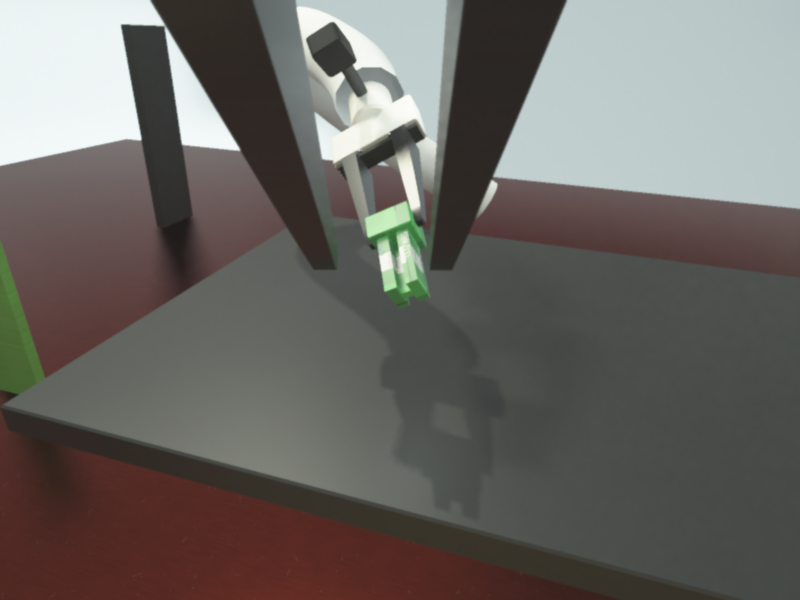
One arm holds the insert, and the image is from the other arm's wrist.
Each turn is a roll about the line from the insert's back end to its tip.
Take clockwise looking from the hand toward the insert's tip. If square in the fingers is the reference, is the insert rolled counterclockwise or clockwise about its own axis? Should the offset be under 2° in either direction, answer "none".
counterclockwise
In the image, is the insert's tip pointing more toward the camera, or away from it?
toward
